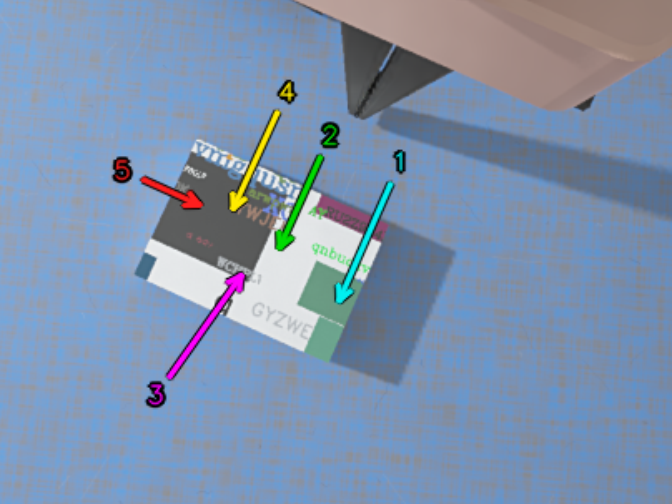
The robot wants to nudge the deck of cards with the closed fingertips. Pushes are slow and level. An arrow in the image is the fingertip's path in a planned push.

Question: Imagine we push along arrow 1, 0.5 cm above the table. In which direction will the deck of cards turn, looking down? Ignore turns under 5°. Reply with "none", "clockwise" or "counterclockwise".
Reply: clockwise
